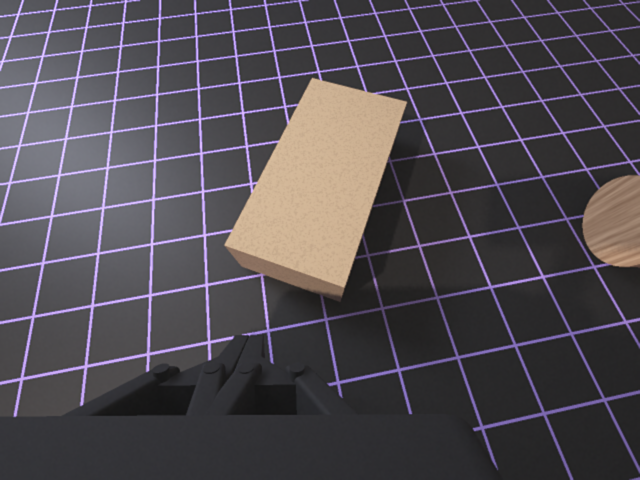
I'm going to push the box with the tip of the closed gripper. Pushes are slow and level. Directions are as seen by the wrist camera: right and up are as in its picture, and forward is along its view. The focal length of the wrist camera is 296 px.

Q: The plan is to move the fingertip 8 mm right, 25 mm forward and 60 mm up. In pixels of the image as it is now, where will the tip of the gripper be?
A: (279, 212)

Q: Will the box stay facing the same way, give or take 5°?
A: No

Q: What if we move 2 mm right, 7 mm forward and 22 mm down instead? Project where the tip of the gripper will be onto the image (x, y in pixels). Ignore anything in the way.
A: (260, 407)
